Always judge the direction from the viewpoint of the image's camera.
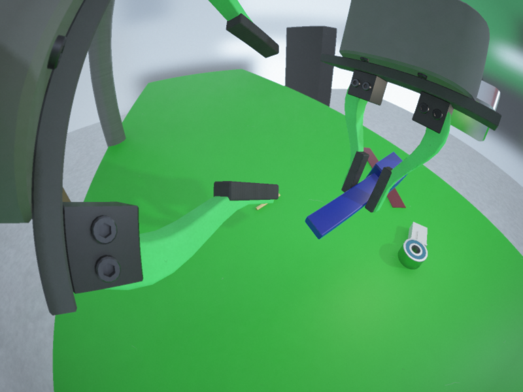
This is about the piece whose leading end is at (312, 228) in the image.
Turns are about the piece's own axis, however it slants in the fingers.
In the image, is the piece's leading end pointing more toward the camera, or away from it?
Toward
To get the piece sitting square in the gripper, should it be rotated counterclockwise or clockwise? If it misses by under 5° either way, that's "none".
Counterclockwise
